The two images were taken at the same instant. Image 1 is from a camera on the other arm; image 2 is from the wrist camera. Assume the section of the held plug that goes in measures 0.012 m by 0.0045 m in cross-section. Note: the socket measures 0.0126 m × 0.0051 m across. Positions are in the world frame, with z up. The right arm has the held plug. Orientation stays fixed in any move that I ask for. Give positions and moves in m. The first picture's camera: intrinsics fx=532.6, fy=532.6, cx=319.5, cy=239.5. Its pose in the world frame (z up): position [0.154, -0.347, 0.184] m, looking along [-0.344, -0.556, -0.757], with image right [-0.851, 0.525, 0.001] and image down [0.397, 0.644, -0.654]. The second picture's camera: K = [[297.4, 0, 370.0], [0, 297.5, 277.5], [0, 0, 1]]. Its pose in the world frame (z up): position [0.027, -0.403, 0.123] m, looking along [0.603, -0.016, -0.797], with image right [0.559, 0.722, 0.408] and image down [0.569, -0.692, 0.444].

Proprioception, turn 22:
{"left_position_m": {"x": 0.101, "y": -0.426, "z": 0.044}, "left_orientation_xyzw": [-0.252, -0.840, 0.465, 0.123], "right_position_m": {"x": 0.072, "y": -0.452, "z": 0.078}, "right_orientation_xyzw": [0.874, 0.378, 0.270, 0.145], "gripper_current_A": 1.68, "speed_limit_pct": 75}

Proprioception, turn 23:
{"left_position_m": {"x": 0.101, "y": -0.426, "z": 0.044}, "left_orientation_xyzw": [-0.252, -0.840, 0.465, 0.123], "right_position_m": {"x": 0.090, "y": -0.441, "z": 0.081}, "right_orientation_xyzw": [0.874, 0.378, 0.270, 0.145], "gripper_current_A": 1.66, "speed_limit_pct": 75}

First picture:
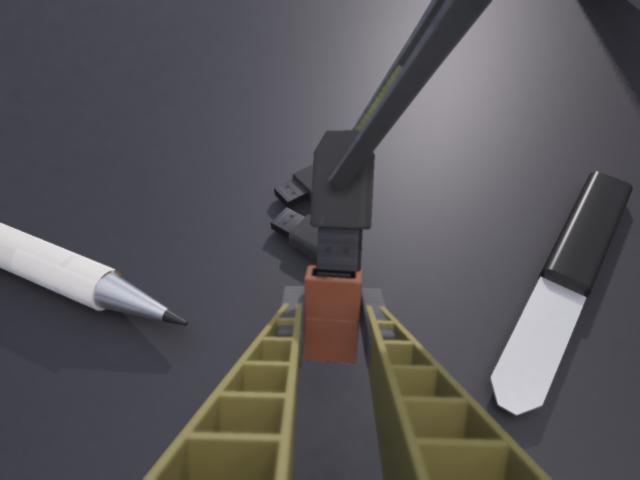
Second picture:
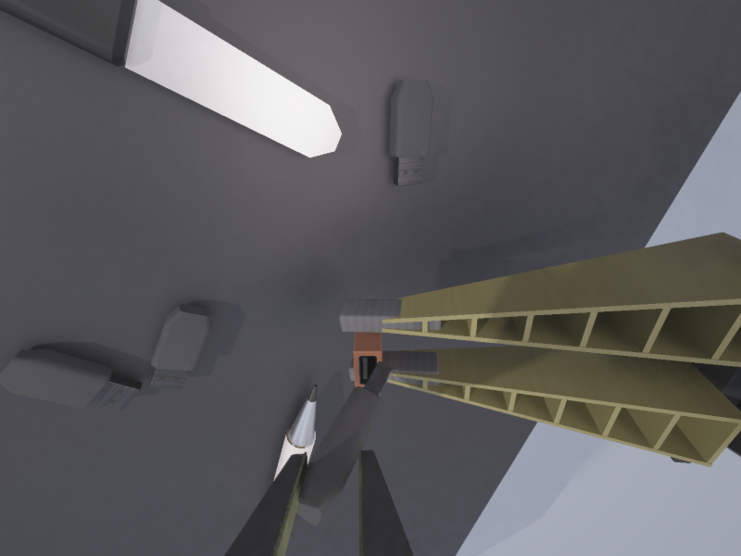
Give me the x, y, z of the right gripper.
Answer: {"x": 0.090, "y": -0.441, "z": 0.081}
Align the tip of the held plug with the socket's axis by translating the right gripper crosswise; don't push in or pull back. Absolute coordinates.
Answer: {"x": 0.089, "y": -0.445, "z": 0.079}
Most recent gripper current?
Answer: 1.66 A
